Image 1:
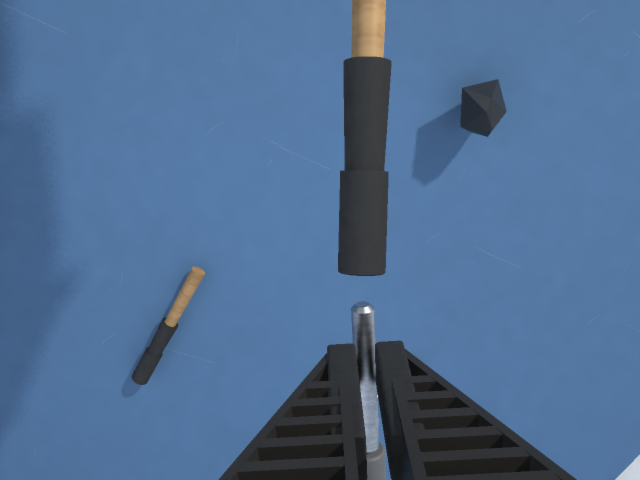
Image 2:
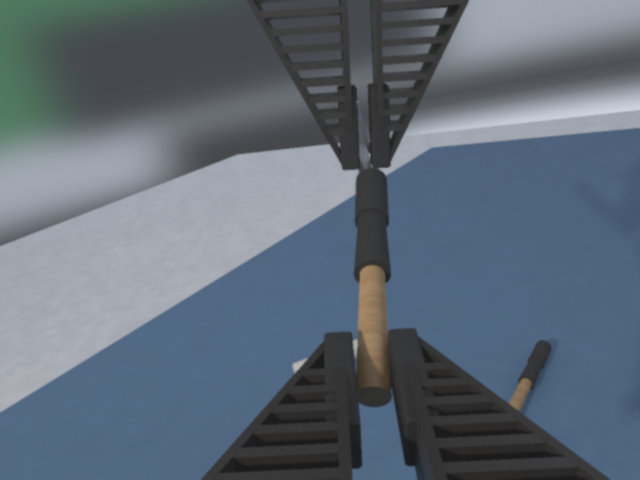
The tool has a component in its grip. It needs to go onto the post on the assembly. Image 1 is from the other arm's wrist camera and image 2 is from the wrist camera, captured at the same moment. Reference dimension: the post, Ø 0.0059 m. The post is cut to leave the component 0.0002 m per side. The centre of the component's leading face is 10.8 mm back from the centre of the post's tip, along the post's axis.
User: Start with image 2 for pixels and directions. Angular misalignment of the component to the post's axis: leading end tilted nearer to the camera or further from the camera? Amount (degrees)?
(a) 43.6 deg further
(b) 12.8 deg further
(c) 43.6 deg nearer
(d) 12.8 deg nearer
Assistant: d

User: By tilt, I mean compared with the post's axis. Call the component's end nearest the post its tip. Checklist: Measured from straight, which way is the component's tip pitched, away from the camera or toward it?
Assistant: The tip is pitched 12.8° toward the camera.

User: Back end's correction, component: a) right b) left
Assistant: a

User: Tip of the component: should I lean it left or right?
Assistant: Left.

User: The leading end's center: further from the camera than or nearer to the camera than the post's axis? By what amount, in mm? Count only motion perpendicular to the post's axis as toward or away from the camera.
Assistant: 5.4 mm nearer

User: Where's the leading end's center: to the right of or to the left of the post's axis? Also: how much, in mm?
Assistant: 1.3 mm right

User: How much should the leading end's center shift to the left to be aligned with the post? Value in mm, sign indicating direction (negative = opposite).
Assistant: 1.3
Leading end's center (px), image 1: (361, 272)
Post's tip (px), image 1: (362, 304)
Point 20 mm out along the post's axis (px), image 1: (359, 228)
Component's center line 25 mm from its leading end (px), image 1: (364, 165)
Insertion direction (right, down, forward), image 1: [0.06, 0.94, 0.32]
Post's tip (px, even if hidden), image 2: (368, 184)
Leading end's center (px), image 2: (371, 180)
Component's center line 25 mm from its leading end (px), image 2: (371, 224)
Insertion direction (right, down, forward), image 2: [0.00, -0.45, 0.89]
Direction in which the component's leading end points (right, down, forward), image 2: [0.06, -0.65, 0.76]
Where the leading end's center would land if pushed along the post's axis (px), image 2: (368, 170)
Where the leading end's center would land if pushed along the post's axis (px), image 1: (363, 314)

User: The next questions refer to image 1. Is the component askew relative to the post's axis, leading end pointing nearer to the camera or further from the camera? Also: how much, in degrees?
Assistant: 14.2 deg nearer
